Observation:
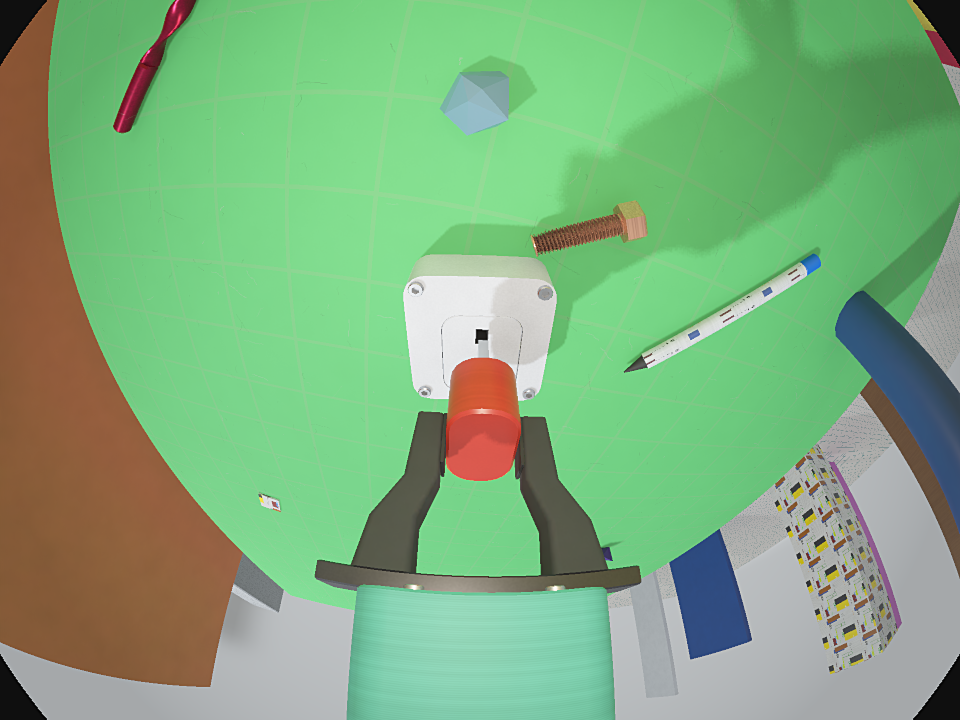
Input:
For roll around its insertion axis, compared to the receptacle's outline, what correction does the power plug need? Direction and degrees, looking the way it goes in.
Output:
Counterclockwise 2.2°
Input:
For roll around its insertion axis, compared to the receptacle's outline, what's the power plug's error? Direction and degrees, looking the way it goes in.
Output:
Clockwise 2.2°
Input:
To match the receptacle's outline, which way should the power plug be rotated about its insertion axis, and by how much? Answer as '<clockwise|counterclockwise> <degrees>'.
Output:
counterclockwise 2.2
